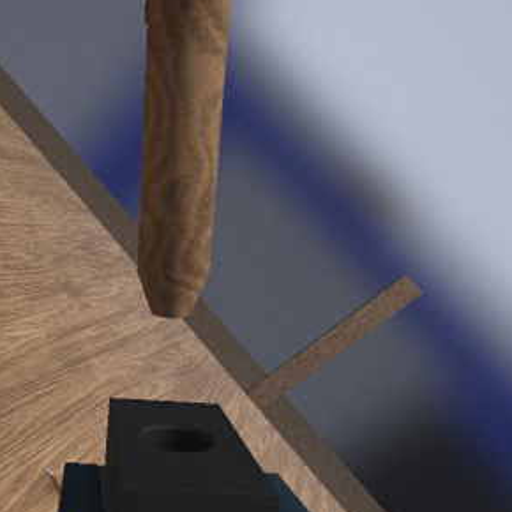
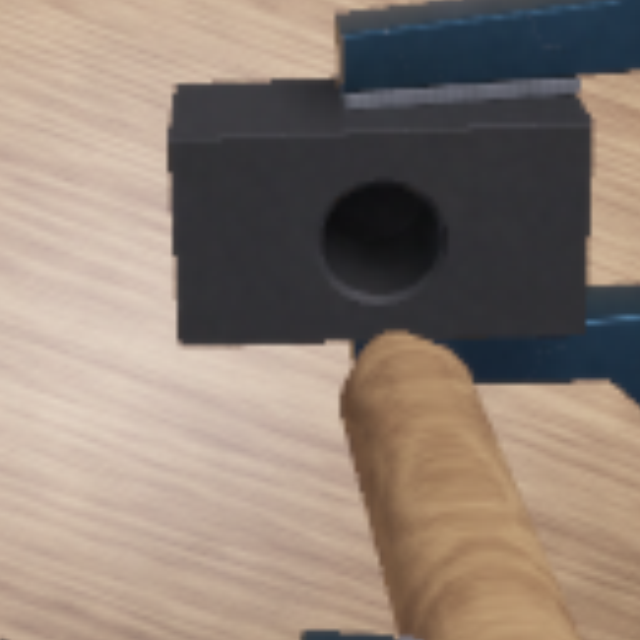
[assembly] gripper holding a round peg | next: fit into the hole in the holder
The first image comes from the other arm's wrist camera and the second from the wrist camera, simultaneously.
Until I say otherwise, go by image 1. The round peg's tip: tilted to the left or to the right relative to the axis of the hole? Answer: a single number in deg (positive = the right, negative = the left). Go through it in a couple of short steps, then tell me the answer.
Tip at (170, 313)
50 mm back along its center line: (185, 58)
If it were straight, that would be at (193, 62)
The difference has a component of 7.8 px to the left
At about 5.28 px/mm, that's 7.8 / 5.28 = 1.5 mm
Its back end leans asin(1.5 / 50) = 2° that way, so its tip points to the right
Final answer: +2

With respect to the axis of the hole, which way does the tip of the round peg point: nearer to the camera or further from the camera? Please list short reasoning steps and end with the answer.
If it were straight, the round peg would be seen about 81° from end-on
It's seen about 75° from end-on
Its back end leans 81 - 75 = 6° nearer to the camera, so its tip points further from the camera
Final answer: Further
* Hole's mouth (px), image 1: (176, 437)
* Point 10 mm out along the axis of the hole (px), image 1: (180, 395)
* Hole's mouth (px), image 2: (381, 243)
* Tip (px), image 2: (393, 363)
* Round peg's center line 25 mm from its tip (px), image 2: (432, 476)
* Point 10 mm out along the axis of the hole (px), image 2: (386, 272)
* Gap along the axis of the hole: 28.0 mm
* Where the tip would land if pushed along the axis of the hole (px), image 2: (377, 271)
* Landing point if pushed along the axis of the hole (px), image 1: (159, 435)
